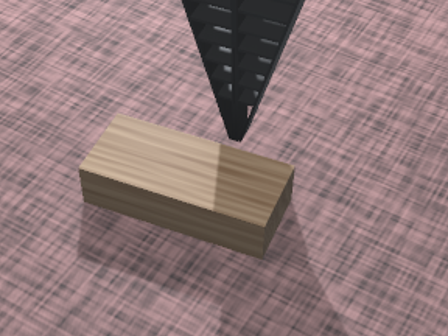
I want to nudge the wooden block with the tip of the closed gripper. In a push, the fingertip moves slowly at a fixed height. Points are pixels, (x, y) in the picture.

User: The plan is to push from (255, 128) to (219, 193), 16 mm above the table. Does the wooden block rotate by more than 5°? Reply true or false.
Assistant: true
